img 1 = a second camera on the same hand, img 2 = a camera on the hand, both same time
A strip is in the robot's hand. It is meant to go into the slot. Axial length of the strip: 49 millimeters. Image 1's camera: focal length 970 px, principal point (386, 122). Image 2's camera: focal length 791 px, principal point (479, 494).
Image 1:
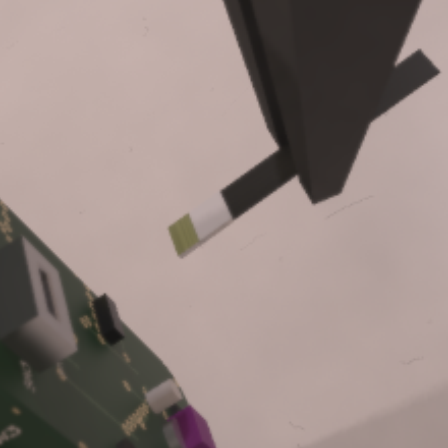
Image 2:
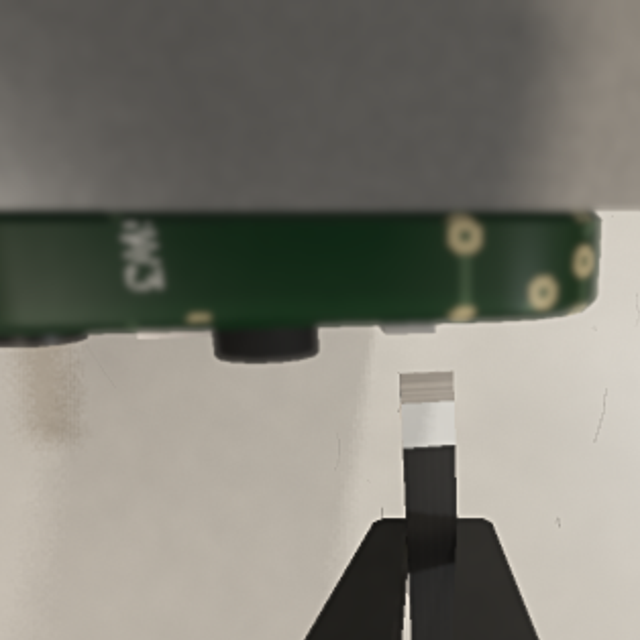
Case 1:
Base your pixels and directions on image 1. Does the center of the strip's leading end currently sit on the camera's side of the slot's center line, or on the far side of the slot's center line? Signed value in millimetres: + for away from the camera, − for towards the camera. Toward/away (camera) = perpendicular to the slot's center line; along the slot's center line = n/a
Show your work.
Image 1: tip at (174, 243), slot at (48, 291)
Image 2: tip at (426, 372), slot at (225, 330)
Let g be the gap along the axis, d the offset away from image 1's camera, and s the offset downward in image 1
s ≈ 3.2 mm
In image 1 it looks 19.0 mm out along the axis: 0.96 g + 0.28 d = 19.0
In image 2 it looks 24.9 mm across the axis (right is positive): 0.79 d - 0.61 s = 24.9
Solving: g = 9.9 mm, d = 34.0 mm
So: 34.0
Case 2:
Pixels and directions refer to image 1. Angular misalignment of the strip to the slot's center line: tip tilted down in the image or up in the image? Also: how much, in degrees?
4° down
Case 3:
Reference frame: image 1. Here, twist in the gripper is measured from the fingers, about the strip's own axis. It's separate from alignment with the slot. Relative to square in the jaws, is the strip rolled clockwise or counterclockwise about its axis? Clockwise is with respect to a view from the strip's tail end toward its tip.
Clockwise
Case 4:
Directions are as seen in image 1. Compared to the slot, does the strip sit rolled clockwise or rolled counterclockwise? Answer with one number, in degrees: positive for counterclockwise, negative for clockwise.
-2
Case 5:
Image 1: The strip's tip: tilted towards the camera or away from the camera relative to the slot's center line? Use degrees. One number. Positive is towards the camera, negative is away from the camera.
-4
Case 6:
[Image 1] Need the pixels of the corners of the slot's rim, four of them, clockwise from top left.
(38, 263), (48, 273), (59, 321), (49, 311)
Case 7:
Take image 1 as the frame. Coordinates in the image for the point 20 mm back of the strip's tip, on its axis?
(279, 167)
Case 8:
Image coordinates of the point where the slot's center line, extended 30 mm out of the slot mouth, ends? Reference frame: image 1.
(265, 159)
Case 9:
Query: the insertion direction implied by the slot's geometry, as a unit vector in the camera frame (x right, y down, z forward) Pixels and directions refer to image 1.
[-0.85, 0.52, -0.09]
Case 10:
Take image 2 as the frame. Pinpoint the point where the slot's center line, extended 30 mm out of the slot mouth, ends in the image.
(255, 613)
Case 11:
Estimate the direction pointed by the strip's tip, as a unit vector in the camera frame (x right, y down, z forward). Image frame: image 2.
[-0.02, -0.97, -0.26]
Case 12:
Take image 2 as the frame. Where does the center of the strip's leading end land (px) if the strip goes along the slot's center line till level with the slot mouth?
(424, 295)
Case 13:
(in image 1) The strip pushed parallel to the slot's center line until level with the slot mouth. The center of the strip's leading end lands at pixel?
(118, 277)
